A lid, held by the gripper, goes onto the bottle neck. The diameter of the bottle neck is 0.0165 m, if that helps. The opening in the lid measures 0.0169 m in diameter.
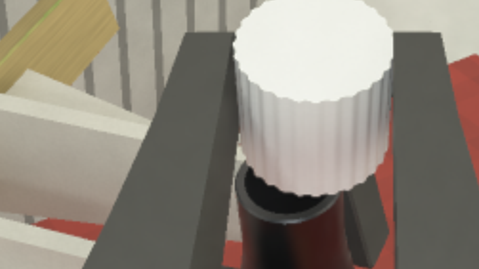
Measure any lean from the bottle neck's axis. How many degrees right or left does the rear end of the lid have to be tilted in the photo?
2° left.

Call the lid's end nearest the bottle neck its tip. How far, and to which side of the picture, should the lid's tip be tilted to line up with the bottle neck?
2° to the right

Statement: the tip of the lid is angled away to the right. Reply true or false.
false

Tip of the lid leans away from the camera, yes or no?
Yes

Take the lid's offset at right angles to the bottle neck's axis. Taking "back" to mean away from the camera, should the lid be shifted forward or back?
back

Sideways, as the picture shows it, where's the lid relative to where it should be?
Too far right

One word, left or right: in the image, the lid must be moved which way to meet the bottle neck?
left
